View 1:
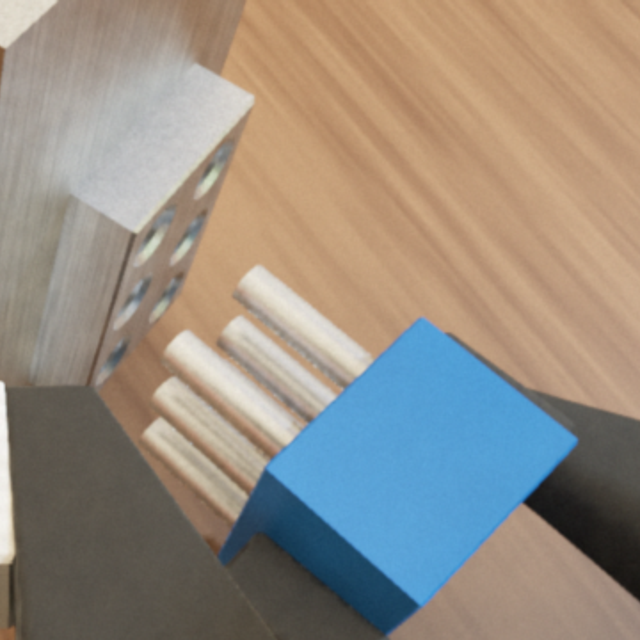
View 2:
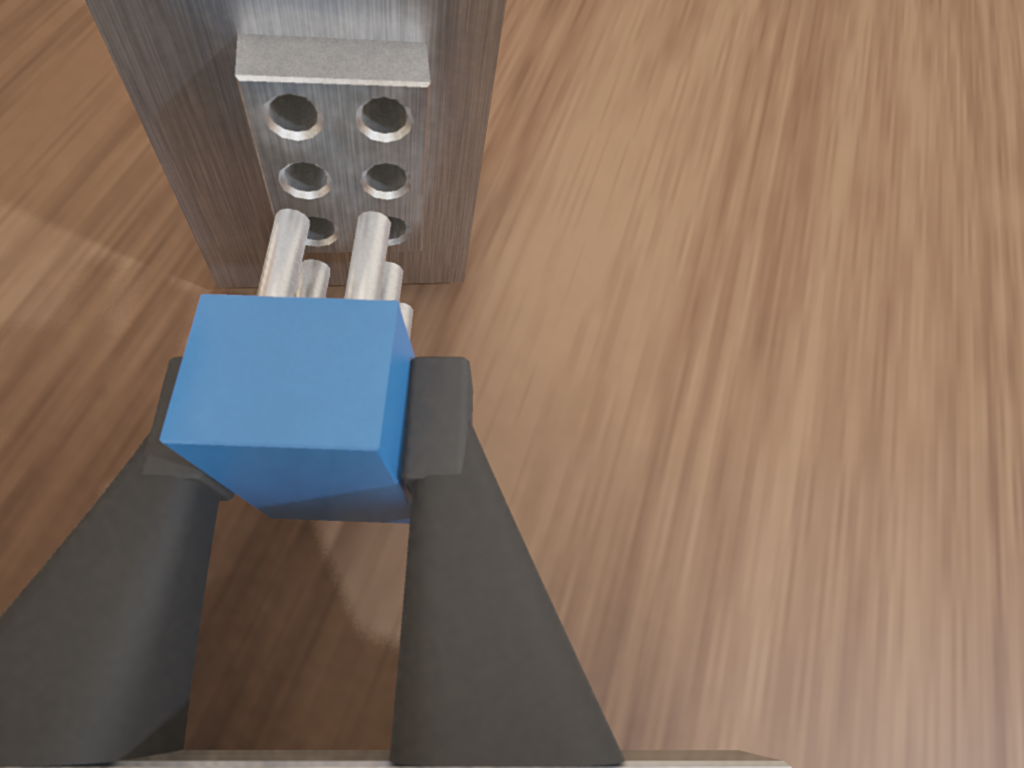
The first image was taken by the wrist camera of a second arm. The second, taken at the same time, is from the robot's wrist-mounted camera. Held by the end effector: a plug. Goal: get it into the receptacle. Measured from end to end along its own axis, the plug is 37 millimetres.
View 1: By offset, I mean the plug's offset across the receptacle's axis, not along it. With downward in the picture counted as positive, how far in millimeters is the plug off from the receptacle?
+7.0 mm

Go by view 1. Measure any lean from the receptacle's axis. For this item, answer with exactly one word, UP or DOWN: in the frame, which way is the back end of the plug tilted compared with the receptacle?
DOWN

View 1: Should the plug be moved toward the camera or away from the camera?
toward the camera

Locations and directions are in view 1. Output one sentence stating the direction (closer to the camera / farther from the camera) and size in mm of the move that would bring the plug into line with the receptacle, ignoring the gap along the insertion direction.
Move it 9.1 mm closer to the camera.

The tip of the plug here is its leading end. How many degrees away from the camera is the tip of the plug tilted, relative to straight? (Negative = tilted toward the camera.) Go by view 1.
5°
